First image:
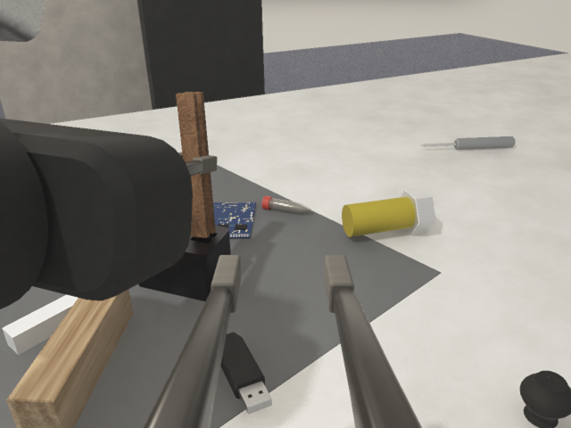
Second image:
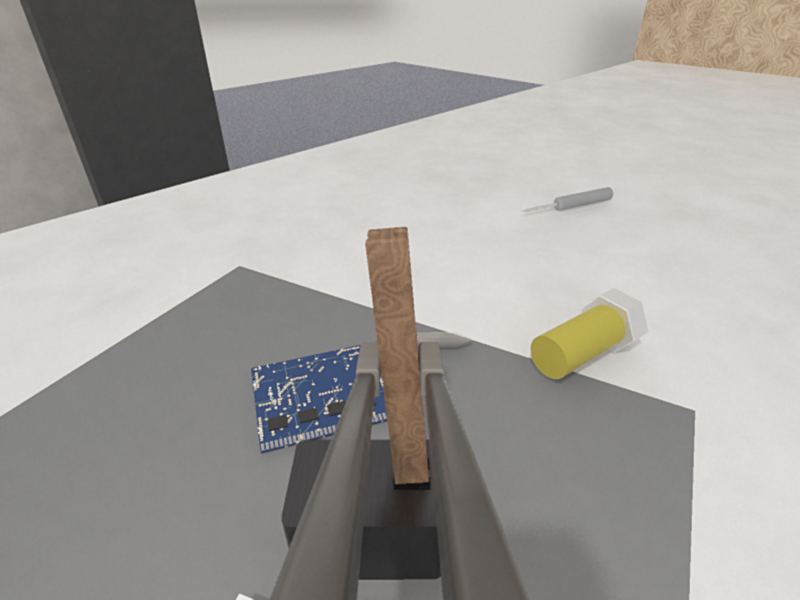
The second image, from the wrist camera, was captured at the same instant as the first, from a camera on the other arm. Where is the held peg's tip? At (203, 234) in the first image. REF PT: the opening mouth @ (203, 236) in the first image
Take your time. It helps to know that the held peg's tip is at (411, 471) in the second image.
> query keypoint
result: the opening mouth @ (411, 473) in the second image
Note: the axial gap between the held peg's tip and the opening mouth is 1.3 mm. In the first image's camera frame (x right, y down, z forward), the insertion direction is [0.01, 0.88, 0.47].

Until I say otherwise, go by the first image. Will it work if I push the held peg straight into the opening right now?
No. Swing the held peg's top 10 degrees closer to the camera, pivoting on its lower end. Then slide it straight in.
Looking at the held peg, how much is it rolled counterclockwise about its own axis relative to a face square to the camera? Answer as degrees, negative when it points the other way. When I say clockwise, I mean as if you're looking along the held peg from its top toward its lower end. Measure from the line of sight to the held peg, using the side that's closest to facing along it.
-31
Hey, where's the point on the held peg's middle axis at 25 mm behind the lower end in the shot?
(199, 195)
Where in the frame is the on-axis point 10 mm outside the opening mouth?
(202, 222)
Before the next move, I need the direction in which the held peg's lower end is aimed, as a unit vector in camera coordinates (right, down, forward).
[0.04, 0.95, 0.30]
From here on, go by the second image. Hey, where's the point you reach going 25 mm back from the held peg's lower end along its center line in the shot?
(405, 413)
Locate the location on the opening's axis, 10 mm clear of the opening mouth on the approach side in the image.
(412, 454)
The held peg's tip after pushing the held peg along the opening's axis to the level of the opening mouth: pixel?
(411, 474)
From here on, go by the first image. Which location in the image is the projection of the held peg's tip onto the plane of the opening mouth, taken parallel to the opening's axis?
(203, 236)
